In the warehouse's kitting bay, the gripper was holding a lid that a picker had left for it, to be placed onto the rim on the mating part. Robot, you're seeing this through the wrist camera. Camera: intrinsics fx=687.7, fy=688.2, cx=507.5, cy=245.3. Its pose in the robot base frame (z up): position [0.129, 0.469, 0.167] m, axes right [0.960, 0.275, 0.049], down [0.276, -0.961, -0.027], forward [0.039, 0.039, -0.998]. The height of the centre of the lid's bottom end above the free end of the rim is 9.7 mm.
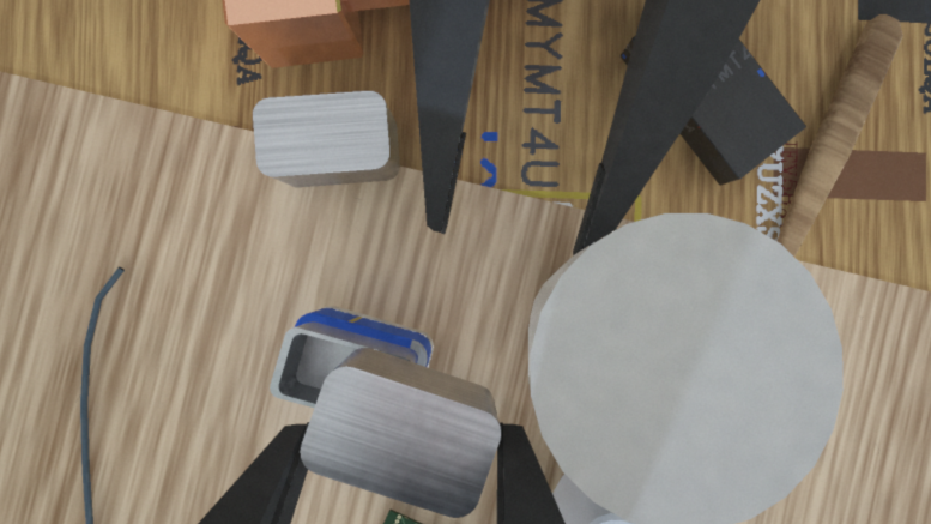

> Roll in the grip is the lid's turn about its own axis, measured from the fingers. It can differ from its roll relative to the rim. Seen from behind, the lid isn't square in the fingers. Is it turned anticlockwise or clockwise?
clockwise
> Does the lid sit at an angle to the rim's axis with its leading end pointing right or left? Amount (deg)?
1.2° left
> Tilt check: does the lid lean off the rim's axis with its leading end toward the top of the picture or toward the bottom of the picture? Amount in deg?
1.2° up
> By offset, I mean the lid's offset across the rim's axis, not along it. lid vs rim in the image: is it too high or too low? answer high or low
low
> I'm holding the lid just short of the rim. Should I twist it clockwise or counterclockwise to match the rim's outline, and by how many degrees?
Counterclockwise, 3.2 degrees.
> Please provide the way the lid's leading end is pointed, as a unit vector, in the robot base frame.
[-0.03, 0.01, -1.00]
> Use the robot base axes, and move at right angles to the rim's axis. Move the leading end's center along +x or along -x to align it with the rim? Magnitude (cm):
1.93 cm -x
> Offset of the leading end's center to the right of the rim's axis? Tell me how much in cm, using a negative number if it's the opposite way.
1.83
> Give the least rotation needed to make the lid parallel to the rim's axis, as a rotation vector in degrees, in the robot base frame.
[-1, -1, 0]
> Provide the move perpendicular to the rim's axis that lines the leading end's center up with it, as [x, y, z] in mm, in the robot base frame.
[-19.3, 1.1, 0.0]
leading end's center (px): (411, 410)
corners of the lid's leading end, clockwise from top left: (352, 341), (499, 391), (469, 478), (321, 430)
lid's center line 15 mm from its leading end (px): (406, 427)
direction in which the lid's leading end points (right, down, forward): [-0.07, 0.01, 1.00]
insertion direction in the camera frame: [-0.05, 0.03, 1.00]
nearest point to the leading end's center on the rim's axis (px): (333, 384)
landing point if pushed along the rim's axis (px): (414, 402)
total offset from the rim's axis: 1.93 cm
